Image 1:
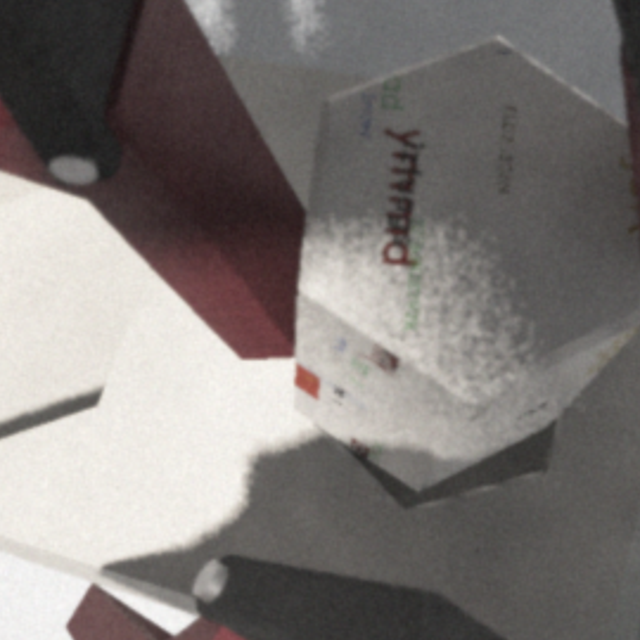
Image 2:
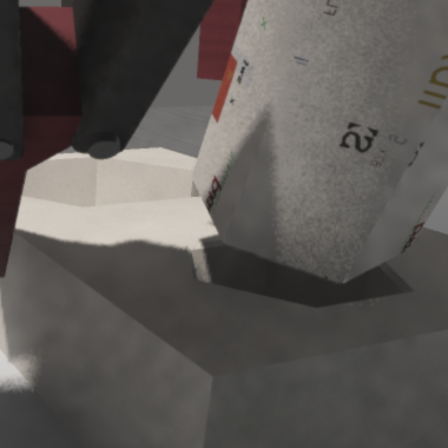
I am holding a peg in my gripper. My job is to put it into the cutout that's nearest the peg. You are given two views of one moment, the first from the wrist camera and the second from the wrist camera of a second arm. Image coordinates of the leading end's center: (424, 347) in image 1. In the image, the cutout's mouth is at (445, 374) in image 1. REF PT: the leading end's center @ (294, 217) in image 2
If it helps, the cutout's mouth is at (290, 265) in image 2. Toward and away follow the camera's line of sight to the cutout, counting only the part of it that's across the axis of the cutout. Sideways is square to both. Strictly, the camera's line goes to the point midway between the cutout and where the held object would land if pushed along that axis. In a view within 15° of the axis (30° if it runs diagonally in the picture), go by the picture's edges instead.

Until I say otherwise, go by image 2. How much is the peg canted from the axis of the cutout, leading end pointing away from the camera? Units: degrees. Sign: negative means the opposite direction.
17

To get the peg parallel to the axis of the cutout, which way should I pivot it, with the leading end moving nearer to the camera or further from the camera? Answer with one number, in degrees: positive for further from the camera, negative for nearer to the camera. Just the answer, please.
-17

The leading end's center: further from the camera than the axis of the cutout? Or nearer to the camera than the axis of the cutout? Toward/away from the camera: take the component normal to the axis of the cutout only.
Further

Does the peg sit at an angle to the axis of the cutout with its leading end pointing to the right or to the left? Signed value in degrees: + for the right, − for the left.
-13

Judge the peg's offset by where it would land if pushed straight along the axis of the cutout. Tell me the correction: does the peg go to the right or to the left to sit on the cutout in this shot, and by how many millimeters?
To the right, 1 millimeter

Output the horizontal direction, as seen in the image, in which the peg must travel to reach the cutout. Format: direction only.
right

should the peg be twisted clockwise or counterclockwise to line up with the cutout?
clockwise
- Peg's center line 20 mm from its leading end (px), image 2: (338, 120)
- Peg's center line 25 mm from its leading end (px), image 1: (447, 292)
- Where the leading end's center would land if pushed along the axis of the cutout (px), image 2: (286, 263)
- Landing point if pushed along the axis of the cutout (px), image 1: (438, 372)
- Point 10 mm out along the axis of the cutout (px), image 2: (299, 215)

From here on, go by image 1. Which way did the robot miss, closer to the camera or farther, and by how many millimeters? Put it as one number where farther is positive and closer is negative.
+1 mm

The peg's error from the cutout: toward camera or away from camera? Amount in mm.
Away from camera, 1 mm.
